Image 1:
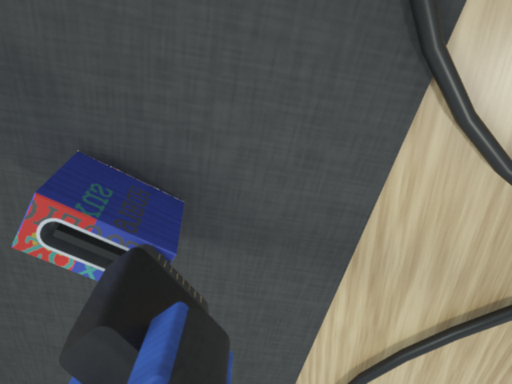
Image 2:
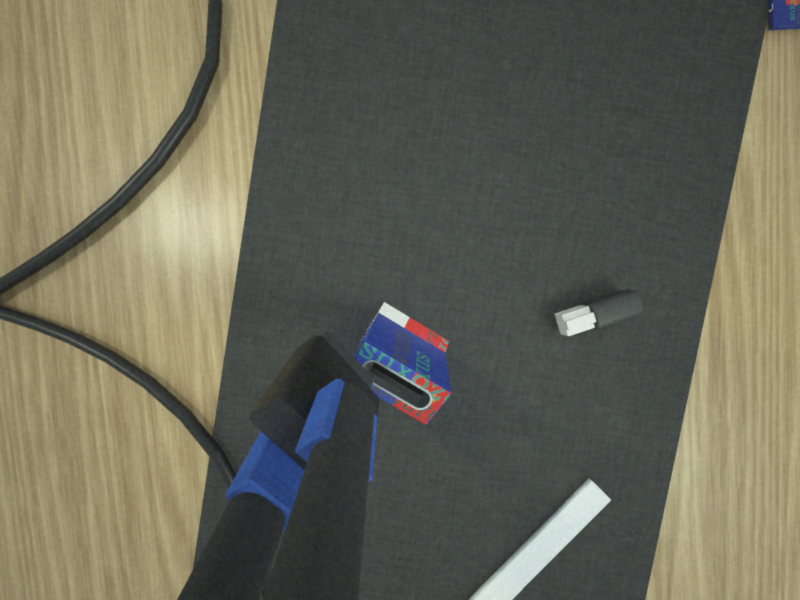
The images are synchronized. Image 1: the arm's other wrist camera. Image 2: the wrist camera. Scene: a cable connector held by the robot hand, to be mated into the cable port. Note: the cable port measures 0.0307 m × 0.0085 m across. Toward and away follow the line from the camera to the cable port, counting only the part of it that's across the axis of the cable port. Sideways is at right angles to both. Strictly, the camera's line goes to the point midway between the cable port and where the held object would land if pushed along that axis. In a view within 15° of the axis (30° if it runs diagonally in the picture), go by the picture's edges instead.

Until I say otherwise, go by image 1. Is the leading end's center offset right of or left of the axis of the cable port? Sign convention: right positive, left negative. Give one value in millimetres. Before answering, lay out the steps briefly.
Leading end at [170, 282], cable port at [95, 251]
Gap along the axis ≈ 1.4 mm
Pushed straight in, it lands at [171, 279]
Its miss has a component of 80.8 px right
Scale that way ≈ 3.55 px/mm
Offset = 80.8 / 3.55 = 22.8 mm
Final answer: +22.8
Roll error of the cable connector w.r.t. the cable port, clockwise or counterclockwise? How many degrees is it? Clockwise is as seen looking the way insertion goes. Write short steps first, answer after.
Across its leading end, its midline runs from [135, 247] to [203, 315]
Matched to the cable port, that would run from [123, 261] to [215, 302]
So it's rolled about 22° clockwise
Final answer: 22° clockwise
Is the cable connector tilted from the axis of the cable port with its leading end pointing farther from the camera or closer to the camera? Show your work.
Leading end at [170, 282]
10 mm back along its center line: [166, 301]
If it were straight, that would be at [167, 304]
The difference has a component of 2.3 px closer to the camera
At about 3.07 px/mm, that's 2.3 / 3.07 = 0.7 mm
Its back end leans asin(0.7 / 10) = 4° that way, so its leading end points farther from the camera
Final answer: farther
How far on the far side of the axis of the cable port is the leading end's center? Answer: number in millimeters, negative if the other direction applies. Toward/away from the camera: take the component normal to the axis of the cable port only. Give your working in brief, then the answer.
Image 1: leading end at [170, 282], cable port at [95, 251]
Image 2: leading end at [346, 360], cable port at [396, 385]
Let g be the gap along the axis, d the offset away from image 1's camera, and s the offset to the right in image 1
s ≈ 22.8 mm
In image 1 it looks 0.1 mm out along the axis: 0.56 g + 0.81 d - 0.14 s = 0.1
In image 2 it looks -6.0 mm out along the axis: 0.55 g - 0.82 d - 0.19 s = -6.0
Solving: g = 1.5 mm, d = 3.0 mm
Final answer: +3.0
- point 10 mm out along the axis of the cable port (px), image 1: [85, 271]
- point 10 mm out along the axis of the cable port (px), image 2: [394, 400]
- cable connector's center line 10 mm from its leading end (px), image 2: [339, 375]
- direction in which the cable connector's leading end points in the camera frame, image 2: [0.08, -0.36, 0.93]
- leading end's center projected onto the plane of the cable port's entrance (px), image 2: [347, 358]
